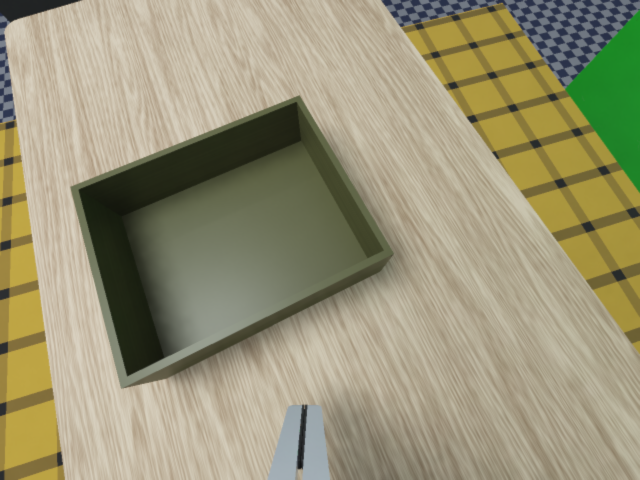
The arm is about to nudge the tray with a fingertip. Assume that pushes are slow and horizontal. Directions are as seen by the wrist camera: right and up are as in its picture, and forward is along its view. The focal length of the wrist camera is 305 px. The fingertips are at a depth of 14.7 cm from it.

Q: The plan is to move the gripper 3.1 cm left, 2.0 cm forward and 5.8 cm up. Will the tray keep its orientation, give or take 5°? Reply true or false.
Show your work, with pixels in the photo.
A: The push goes from [304, 408] to [249, 282].
In the photo, it goes mostly up.
The center of mass is at [238, 235]. Projected to the push's height, it's at [227, 222].
The push's line passes through the center of mass.
Pushing up, through the center of mass, slides it with almost no turn.
Answer: true
